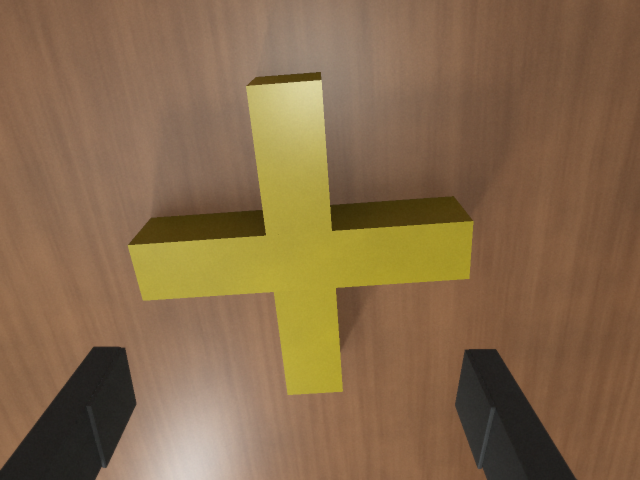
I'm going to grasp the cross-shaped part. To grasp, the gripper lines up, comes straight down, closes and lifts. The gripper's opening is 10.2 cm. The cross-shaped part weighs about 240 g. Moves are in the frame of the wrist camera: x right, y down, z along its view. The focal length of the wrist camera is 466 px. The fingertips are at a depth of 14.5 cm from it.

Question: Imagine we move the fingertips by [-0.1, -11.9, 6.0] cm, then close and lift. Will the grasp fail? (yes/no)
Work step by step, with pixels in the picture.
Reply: Open fingertips: [183, 65] and [415, 68]
Their height above the table: 0.3 cm
Way in: clear.
The fingers overlap it by 2.9 cm from their tips.
Width at the pads: 2.9 cm
Once gripped, the pads press on it head-on.
Weight: about 240 g
Center of mass: [302, 246], 7.7 cm horizontally from the middle of where it's gripped
The pads can hold that.
Answer: no

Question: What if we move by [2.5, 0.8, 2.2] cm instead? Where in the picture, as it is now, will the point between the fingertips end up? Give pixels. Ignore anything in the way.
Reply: [370, 380]

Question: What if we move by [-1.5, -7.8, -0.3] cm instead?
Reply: [245, 123]
